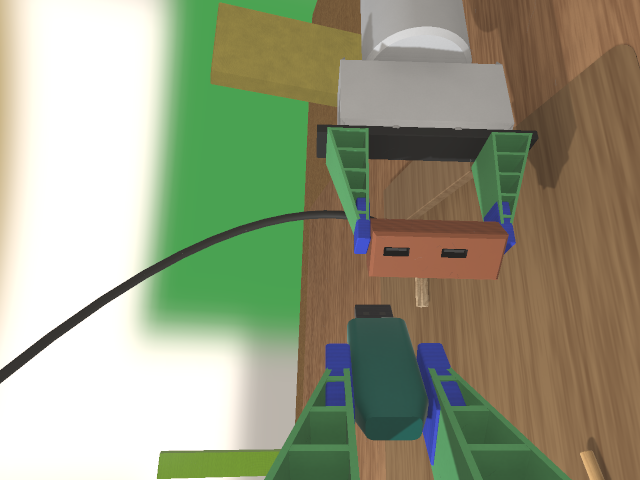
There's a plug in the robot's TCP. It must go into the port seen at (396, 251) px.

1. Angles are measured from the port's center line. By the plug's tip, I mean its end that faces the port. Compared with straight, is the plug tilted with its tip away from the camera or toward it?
It's tilted with its tip away from the camera.
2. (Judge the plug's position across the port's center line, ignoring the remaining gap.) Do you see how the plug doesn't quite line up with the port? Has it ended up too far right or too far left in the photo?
It's ended up too far left.
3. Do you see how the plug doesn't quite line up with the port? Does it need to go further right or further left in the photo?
It needs to go further right.
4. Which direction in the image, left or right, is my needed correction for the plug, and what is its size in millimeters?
Right, 14.5 mm
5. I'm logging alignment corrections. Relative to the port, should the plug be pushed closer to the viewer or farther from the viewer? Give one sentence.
It should be pushed farther from the viewer.
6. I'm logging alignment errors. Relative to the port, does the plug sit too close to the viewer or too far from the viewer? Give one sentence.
It sits too close to the viewer.
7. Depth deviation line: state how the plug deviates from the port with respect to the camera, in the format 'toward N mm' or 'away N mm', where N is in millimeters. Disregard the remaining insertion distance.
toward 17.0 mm
